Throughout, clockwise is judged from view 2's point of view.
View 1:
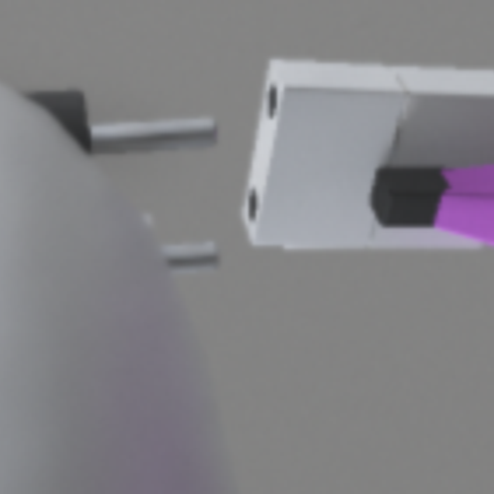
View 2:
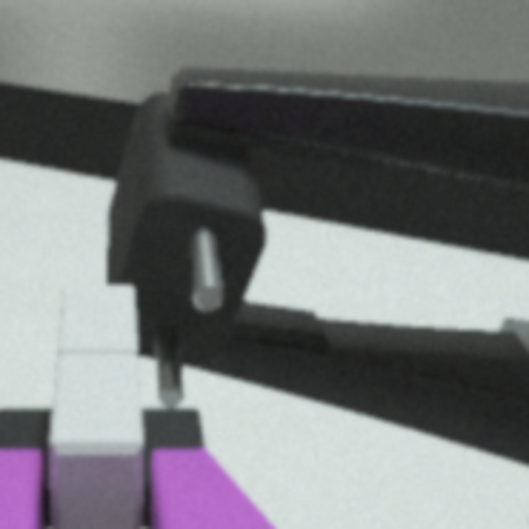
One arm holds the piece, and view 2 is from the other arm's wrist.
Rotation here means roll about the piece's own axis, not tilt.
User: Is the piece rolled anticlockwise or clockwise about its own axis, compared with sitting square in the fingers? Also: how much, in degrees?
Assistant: 5 degrees clockwise
